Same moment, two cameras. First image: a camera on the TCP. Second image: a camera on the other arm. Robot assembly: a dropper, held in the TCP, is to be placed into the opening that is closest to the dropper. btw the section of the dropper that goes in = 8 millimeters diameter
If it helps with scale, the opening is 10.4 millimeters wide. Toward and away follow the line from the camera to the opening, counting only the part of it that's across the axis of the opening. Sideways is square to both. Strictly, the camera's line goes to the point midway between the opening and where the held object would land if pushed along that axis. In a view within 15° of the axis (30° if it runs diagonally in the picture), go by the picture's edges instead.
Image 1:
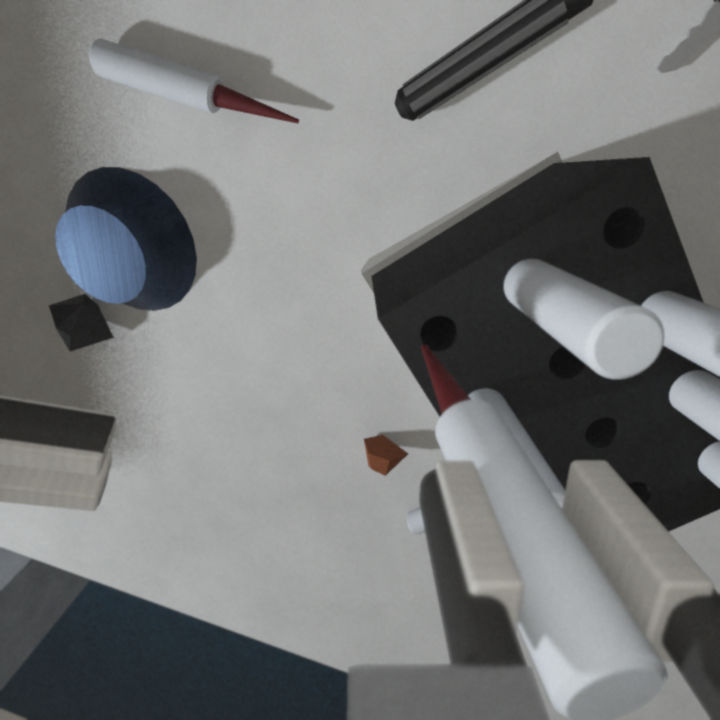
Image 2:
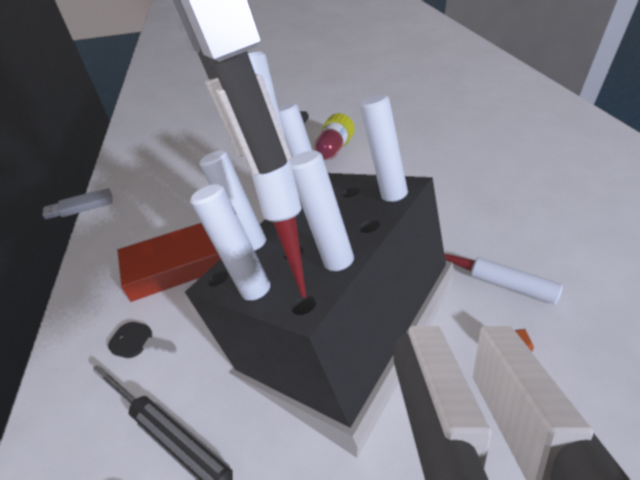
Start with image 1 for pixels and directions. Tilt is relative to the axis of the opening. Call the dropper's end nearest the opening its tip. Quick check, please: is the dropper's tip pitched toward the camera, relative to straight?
Yes

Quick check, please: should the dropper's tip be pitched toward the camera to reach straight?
No

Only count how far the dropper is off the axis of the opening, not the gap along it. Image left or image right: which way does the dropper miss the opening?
Image left

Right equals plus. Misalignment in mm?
-5 mm

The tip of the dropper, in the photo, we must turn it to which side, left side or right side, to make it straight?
right

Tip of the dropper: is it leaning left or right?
Left.

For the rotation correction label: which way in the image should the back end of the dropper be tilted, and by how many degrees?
Left, 3.0°
